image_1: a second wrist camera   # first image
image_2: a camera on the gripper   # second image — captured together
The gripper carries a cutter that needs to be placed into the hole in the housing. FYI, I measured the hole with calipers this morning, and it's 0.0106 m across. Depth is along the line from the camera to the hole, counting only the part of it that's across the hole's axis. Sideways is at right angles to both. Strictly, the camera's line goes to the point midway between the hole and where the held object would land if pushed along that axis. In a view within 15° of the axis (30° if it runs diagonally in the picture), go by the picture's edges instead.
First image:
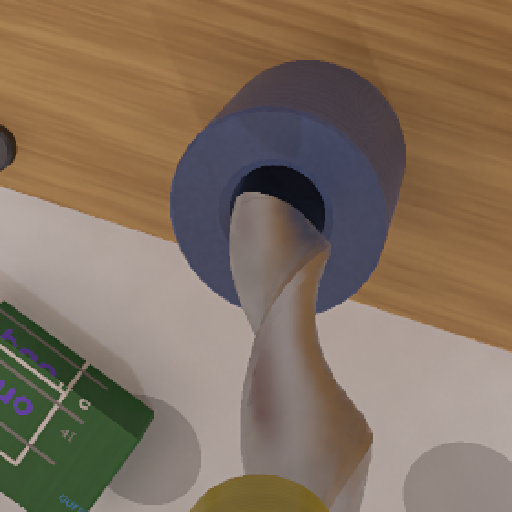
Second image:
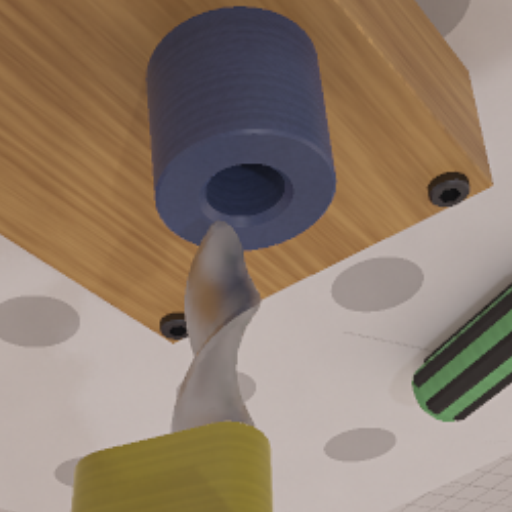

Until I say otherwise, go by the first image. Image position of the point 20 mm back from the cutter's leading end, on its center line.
(294, 353)

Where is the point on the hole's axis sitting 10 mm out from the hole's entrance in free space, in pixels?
(252, 254)

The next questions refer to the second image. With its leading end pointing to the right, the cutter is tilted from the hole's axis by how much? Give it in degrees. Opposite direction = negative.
6

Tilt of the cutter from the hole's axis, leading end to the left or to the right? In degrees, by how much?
Right, 6 degrees

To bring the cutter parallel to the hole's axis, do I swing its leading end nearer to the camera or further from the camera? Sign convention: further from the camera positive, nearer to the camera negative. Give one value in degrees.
-18

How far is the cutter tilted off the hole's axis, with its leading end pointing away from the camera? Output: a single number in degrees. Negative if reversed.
18

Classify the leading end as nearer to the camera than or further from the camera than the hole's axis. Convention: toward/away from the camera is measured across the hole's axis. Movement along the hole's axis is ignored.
Further

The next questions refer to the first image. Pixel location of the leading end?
(276, 220)

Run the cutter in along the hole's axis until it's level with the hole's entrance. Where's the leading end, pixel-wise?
(292, 191)

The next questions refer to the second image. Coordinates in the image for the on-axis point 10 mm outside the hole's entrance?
(253, 259)

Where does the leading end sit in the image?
(226, 251)

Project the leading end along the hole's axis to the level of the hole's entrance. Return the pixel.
(221, 203)

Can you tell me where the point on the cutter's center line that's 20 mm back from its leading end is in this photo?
(219, 351)

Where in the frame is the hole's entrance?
(245, 196)

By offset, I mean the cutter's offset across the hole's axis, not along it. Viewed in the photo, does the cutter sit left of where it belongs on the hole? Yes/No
Yes

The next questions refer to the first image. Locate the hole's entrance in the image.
(275, 215)

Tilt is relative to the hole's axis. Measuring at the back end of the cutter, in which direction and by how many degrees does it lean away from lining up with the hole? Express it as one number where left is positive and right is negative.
-19°

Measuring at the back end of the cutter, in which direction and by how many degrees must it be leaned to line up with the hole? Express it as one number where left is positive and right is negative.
+19°

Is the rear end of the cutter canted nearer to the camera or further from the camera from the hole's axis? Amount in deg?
0 degrees
